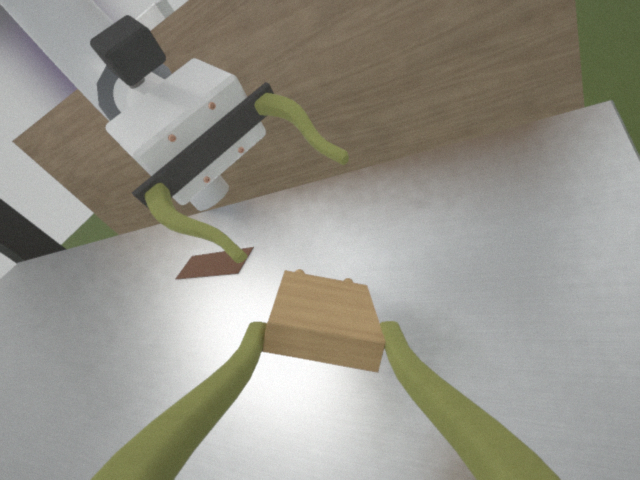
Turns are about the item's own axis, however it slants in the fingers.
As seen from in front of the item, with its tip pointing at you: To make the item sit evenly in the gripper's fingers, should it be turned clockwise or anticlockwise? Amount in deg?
Clockwise, 11°
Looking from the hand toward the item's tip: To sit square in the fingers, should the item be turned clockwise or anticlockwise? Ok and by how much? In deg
Anticlockwise, 11°
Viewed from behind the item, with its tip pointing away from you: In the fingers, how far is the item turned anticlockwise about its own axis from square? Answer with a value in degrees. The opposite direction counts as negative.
-11
